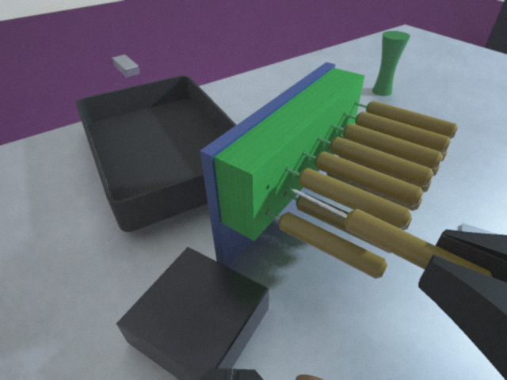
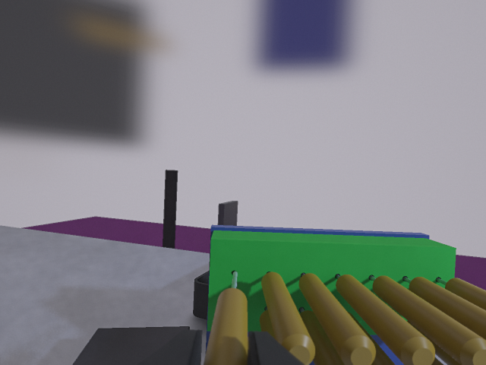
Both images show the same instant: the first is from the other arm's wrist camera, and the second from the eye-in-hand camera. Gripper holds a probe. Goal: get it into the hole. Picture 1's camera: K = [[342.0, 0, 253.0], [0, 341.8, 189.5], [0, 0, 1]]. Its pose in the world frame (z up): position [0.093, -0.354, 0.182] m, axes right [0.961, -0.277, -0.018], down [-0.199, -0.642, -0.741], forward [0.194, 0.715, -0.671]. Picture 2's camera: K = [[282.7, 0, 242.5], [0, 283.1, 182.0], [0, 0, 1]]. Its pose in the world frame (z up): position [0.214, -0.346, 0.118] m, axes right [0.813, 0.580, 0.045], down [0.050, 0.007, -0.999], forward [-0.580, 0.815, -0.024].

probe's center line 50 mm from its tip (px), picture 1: (396, 241)
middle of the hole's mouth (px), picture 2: (234, 273)
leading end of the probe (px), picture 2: (235, 271)
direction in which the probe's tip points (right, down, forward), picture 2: [0.01, -0.02, 1.00]
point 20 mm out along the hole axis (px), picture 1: (303, 204)
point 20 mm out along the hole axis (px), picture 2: (234, 290)
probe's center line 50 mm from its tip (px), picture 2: (229, 334)
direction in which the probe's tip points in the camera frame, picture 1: [-0.78, -0.41, 0.47]
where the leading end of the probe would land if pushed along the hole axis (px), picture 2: (235, 262)
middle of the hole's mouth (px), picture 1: (267, 187)
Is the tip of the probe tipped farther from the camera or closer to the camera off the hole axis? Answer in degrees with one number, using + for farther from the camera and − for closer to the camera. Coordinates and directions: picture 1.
2
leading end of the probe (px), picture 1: (290, 189)
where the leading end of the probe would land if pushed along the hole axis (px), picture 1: (268, 178)
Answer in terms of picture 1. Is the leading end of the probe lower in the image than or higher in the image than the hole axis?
higher
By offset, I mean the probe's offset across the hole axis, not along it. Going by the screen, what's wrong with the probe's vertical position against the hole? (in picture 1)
It's high
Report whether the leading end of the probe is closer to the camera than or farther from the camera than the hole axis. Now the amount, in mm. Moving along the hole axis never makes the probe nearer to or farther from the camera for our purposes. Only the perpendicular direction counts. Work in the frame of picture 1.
closer, 3.7 mm
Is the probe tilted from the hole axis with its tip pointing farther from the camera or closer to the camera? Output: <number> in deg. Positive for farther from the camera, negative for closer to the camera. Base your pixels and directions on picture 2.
0
